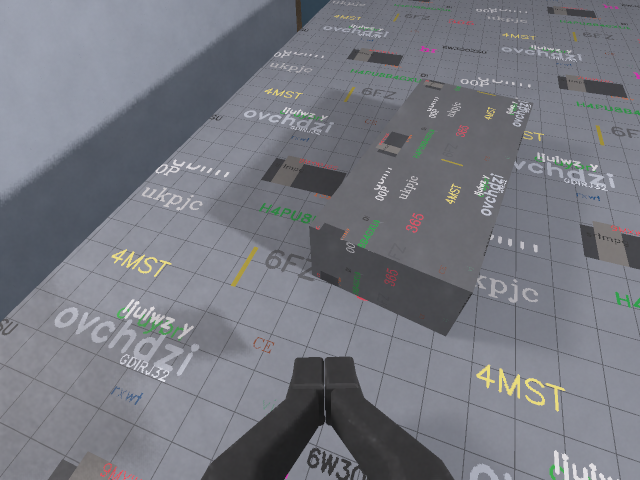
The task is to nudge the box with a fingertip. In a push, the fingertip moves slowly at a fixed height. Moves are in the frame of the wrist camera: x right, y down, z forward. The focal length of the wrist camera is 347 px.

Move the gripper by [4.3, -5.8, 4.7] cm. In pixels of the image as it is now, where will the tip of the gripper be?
[406, 224]

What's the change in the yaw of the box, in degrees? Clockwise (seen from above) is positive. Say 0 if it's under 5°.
0
